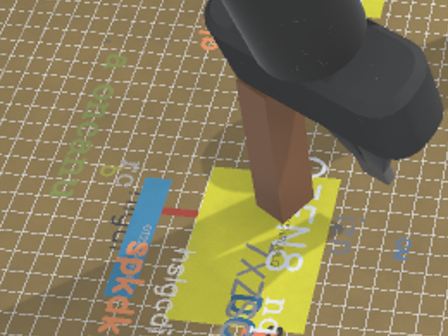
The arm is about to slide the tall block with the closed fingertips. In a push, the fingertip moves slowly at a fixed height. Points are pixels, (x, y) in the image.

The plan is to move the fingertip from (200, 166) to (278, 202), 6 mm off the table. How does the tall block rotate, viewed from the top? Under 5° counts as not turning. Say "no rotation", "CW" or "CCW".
CCW
